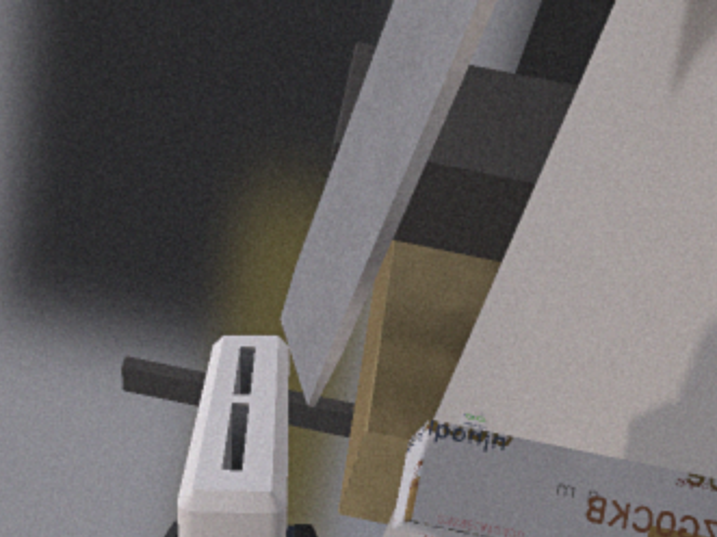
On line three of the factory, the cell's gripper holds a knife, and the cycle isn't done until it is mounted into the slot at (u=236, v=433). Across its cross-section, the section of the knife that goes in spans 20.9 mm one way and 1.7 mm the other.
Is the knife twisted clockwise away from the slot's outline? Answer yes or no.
No

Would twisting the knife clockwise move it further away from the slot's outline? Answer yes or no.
No

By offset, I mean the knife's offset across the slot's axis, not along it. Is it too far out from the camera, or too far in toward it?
Too far in toward the camera, 3.7 mm.

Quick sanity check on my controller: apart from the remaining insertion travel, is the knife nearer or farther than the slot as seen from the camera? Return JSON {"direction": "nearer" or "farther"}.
{"direction": "nearer"}

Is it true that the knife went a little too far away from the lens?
No

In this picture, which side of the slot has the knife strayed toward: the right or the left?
It has strayed toward the right.

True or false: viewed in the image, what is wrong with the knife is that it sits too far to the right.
True

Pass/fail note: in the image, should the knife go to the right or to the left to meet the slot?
To the left

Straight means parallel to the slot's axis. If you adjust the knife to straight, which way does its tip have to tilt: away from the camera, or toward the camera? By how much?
Toward the camera, 10 degrees

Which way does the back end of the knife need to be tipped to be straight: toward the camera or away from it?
The back end needs to be tipped away from the camera.

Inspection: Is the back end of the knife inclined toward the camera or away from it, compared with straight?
The back end is inclined 10° toward the camera.

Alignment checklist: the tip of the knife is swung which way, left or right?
left

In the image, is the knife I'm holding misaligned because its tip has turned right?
No
